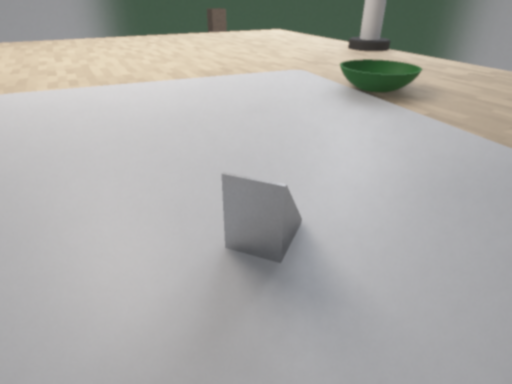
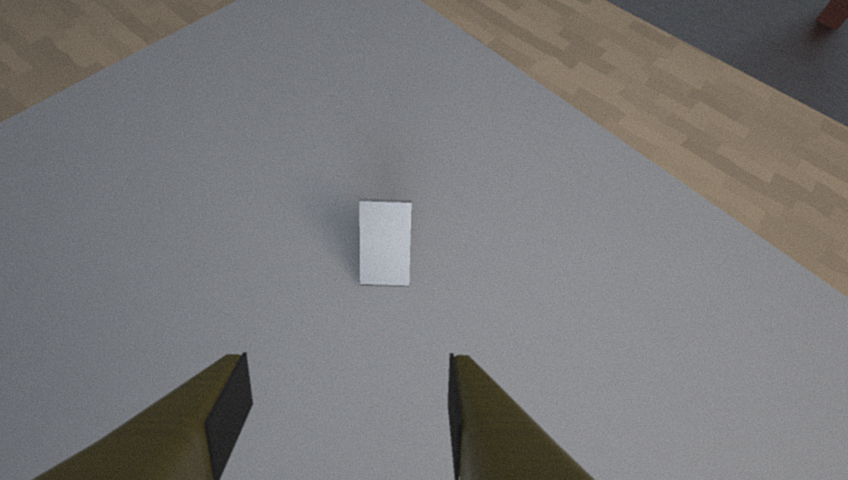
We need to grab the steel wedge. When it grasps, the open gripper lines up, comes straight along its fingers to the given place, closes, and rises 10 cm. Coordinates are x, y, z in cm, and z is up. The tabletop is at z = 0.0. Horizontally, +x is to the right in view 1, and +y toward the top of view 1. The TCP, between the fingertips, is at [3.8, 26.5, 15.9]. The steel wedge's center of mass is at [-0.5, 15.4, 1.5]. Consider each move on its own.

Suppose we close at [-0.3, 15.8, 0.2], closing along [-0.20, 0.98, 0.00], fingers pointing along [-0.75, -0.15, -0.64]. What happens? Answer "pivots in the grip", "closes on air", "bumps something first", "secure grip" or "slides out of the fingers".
bumps something first

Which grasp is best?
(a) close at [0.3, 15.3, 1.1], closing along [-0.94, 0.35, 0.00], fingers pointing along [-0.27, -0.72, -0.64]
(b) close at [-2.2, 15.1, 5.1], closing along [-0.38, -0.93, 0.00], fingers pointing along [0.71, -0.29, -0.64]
(a)
